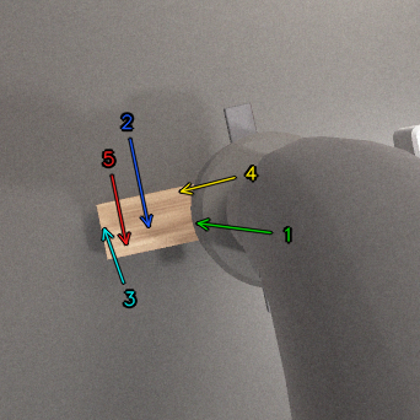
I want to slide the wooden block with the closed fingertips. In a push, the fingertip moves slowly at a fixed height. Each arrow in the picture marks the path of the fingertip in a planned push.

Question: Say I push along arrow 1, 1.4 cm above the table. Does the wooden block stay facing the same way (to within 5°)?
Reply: Yes.
